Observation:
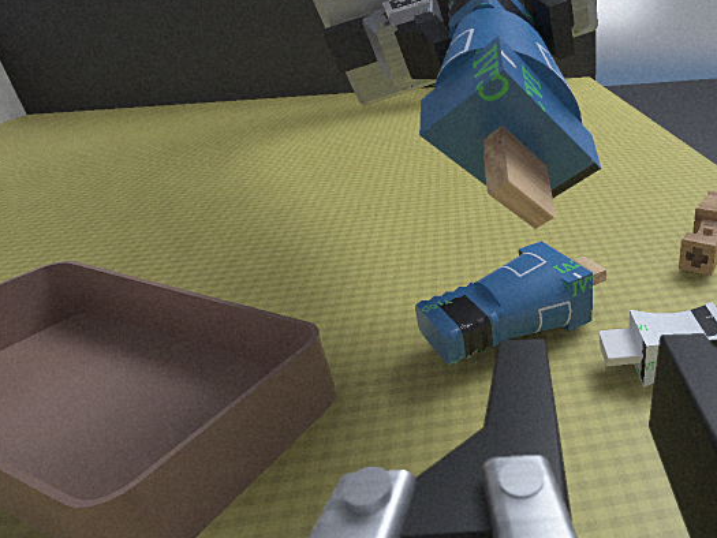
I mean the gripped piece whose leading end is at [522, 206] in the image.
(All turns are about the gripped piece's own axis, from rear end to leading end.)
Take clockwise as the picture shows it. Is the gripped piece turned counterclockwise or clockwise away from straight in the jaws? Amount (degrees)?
31° counterclockwise
